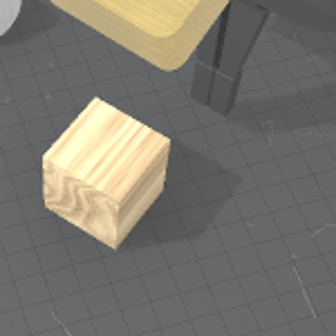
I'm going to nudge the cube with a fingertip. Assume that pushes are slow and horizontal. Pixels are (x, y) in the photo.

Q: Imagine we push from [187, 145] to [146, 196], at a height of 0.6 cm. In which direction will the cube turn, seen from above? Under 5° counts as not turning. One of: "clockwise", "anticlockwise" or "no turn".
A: clockwise
